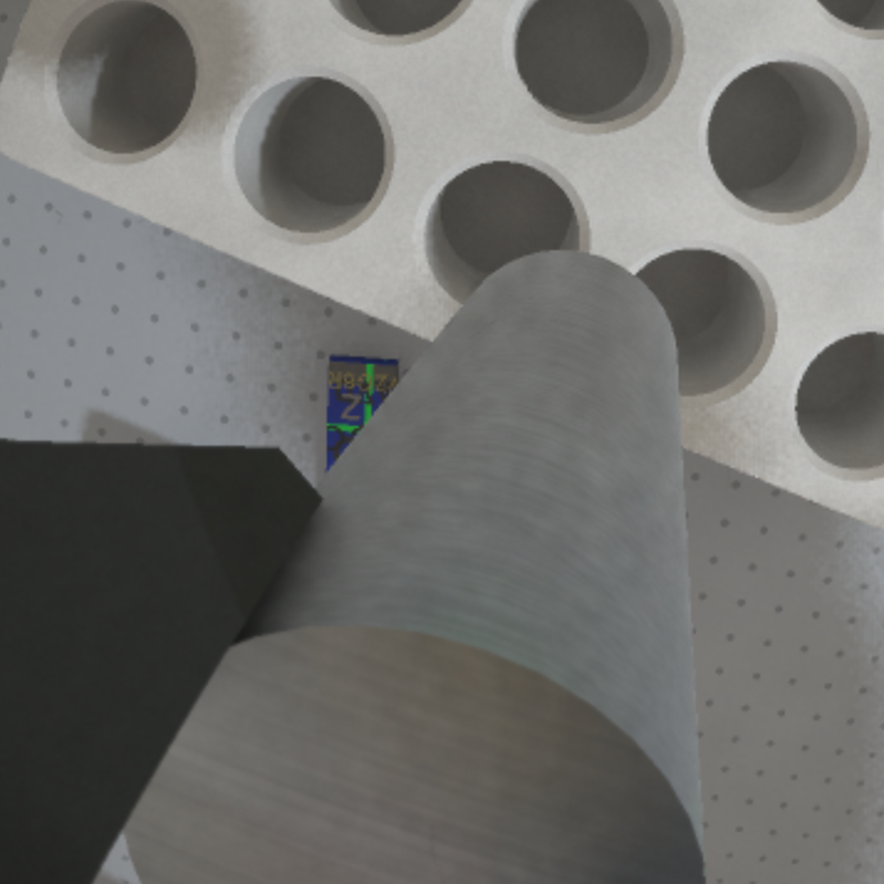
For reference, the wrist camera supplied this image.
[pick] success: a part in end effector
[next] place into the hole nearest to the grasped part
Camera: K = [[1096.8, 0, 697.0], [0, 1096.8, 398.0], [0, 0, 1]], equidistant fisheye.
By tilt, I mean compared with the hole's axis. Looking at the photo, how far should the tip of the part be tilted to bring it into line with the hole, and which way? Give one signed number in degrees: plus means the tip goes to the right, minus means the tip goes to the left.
-7°
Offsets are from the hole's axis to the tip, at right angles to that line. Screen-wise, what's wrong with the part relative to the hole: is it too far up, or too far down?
It's too far down on the screen.
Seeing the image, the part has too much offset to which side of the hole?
The right
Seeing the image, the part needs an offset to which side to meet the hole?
The left
